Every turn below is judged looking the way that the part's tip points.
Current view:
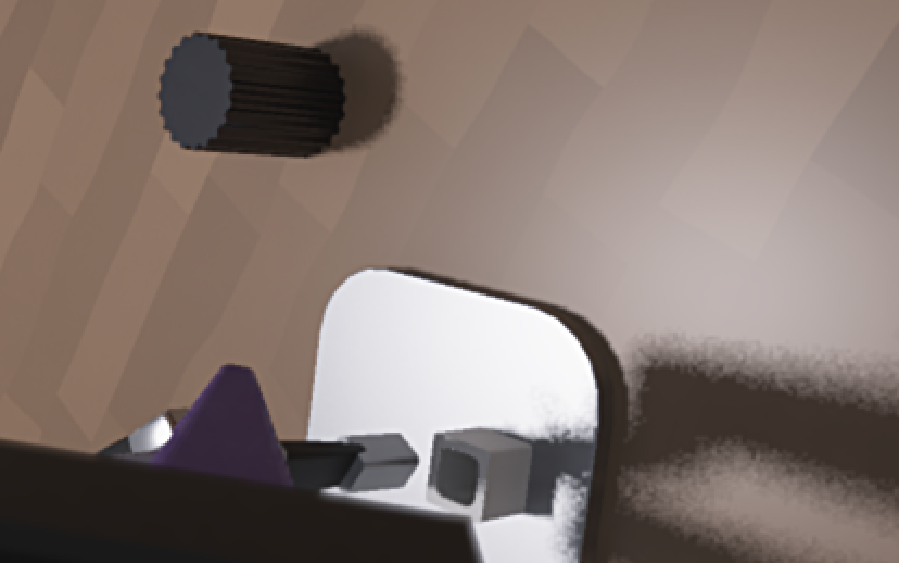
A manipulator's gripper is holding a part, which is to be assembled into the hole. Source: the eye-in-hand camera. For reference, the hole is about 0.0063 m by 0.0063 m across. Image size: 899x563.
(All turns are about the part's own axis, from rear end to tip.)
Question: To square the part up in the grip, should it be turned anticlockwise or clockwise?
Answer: anticlockwise
